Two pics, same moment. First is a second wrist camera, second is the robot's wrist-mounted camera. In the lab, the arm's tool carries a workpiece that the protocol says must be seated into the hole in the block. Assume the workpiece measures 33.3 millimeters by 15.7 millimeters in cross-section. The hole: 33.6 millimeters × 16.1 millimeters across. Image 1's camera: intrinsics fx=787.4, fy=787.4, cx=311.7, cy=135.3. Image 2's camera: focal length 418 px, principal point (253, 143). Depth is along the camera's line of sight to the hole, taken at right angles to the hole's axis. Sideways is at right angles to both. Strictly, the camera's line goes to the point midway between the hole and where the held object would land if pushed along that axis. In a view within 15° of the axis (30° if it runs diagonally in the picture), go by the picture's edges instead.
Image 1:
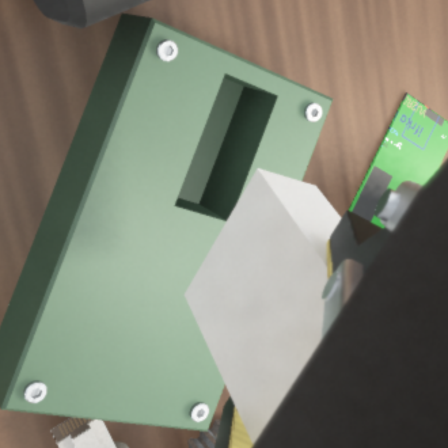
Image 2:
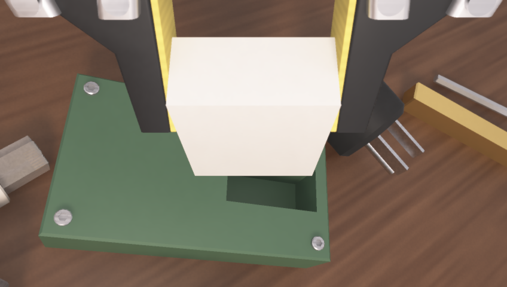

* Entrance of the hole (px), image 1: (227, 149)
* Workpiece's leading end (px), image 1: (250, 240)
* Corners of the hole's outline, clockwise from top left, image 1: (225, 73), (278, 95), (229, 222), (174, 206)
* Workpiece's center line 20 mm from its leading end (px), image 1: (286, 300)
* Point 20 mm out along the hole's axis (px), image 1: (268, 167)
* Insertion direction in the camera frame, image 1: [-0.55, -0.18, 0.82]
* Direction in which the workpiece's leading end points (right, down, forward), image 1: [-0.42, -0.49, 0.76]
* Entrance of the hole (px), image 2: (273, 184)
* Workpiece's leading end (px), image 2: (253, 149)
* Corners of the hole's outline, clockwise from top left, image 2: (228, 156), (315, 169), (316, 212), (226, 200)
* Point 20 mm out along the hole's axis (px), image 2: (297, 165)
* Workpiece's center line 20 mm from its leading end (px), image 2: (253, 120)
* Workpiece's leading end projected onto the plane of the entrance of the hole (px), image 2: (229, 176)
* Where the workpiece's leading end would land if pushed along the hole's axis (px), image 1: (201, 210)
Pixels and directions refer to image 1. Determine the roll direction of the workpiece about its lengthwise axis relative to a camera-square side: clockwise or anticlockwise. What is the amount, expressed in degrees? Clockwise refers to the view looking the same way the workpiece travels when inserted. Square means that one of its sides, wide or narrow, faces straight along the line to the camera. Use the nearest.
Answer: 36° anticlockwise
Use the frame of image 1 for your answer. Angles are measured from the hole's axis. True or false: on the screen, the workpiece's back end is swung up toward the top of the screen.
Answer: False
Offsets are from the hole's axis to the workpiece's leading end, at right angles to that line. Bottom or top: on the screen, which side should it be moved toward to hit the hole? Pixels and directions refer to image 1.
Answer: top
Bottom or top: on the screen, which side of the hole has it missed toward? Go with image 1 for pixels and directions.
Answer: bottom
